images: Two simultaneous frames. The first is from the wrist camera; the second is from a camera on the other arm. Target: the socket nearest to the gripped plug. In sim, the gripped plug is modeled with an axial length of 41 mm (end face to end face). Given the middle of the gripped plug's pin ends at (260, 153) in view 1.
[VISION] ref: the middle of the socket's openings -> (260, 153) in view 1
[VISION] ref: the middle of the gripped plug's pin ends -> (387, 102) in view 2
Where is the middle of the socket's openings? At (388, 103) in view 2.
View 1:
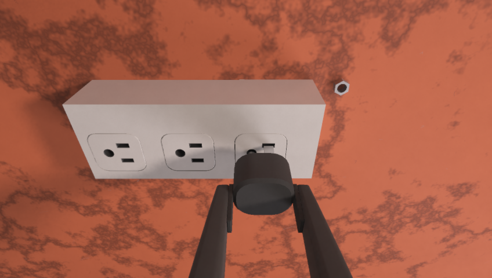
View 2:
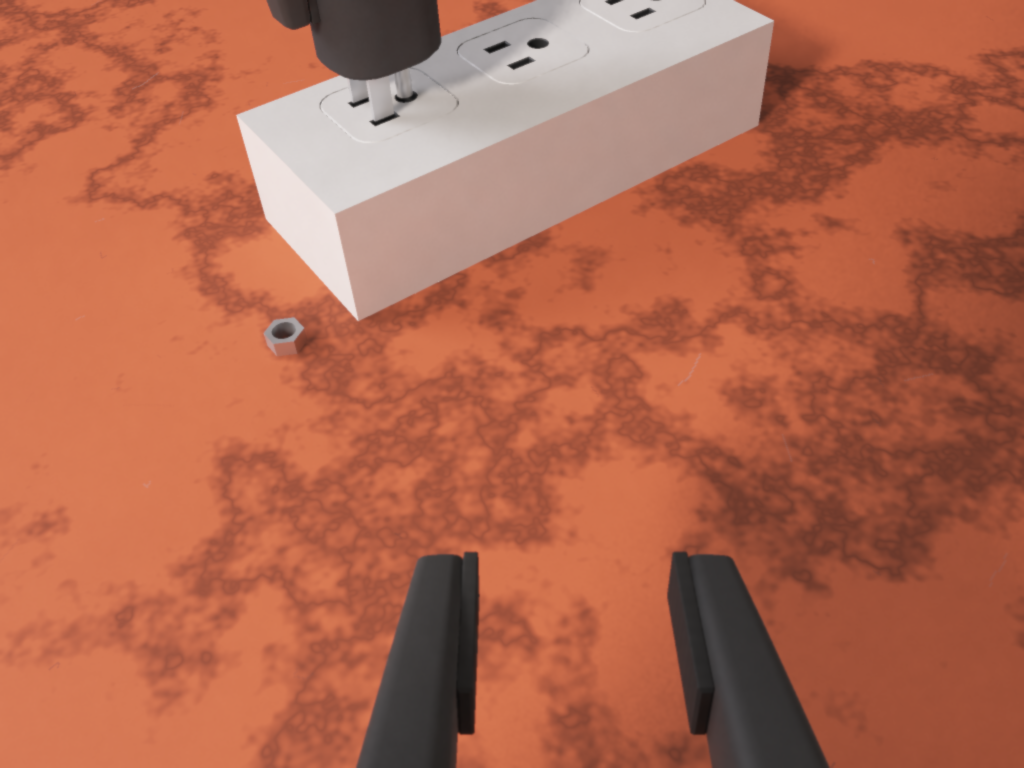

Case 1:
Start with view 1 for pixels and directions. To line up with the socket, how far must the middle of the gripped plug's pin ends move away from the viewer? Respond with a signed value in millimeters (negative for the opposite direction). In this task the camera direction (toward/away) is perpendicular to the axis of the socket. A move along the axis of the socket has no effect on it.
-0.5
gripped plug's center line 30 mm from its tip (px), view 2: (372, 2)
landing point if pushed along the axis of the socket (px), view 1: (260, 153)
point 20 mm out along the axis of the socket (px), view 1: (261, 173)
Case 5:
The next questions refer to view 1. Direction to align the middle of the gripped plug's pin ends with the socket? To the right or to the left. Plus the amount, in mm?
0.0 mm
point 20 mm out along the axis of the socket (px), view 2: (378, 39)
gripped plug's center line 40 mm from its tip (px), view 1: (263, 198)
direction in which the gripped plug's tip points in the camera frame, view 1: [0.00, -0.58, 0.82]
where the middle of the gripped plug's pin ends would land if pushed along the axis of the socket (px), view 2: (387, 102)
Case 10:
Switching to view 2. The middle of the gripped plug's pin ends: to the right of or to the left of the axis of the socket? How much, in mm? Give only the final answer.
left, 0.2 mm
